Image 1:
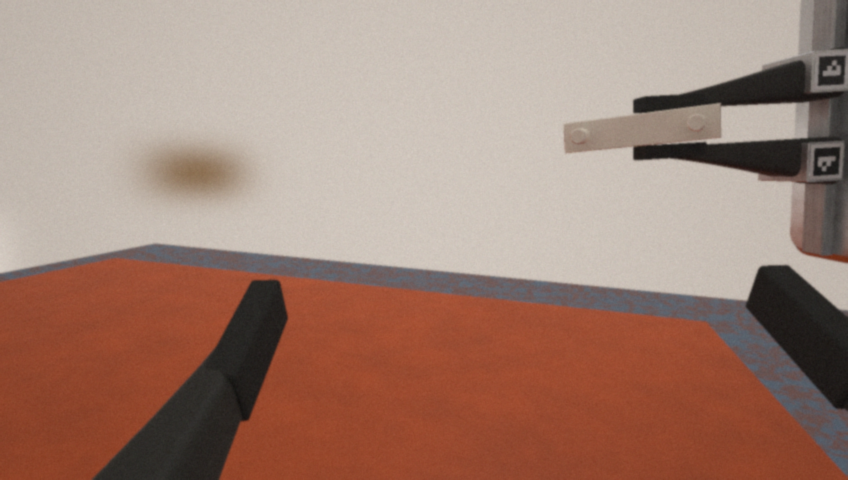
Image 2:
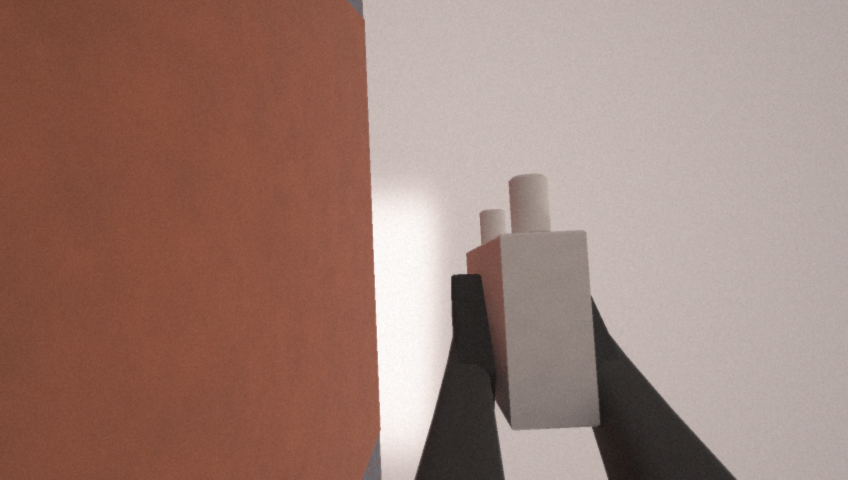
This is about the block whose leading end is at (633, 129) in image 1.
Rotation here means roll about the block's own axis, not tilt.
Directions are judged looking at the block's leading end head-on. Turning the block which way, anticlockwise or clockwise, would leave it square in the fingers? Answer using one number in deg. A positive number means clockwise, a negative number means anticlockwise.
2
